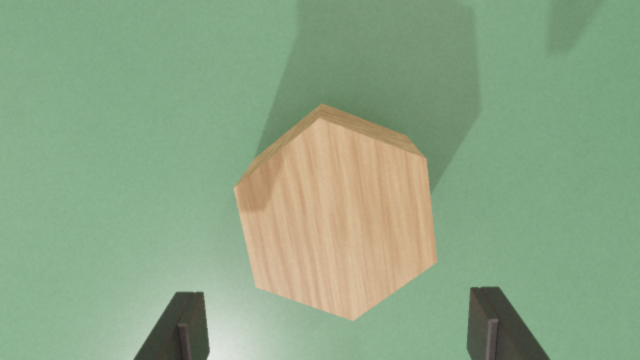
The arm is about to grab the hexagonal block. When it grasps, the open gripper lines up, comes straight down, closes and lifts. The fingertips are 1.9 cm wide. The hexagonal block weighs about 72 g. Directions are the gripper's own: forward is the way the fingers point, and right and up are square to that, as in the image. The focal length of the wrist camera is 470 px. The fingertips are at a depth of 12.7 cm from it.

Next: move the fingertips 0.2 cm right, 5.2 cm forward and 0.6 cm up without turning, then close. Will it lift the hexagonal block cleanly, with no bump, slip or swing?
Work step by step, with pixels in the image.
Open fingertips: [246, 229] and [434, 225]
Their height above the table: 1.4 cm
Way in: clear.
The fingers overlap it by 2.5 cm from their tips.
Width at the pads: 6.1 cm
Once gripped, the pads press on it head-on.
Weight: about 72 g
Center of mass: [336, 205], 1.1 cm horizontally from the middle of where it's gripped
The pads can hold that.
Answer: Yes.

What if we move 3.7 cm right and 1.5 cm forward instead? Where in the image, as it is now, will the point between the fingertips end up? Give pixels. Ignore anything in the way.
[458, 289]

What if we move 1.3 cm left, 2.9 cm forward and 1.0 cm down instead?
[297, 296]

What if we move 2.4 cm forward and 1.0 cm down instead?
[336, 305]

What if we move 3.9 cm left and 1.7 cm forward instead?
[207, 290]

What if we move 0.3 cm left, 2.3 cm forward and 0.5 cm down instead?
[327, 294]

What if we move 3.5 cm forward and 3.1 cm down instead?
[337, 341]
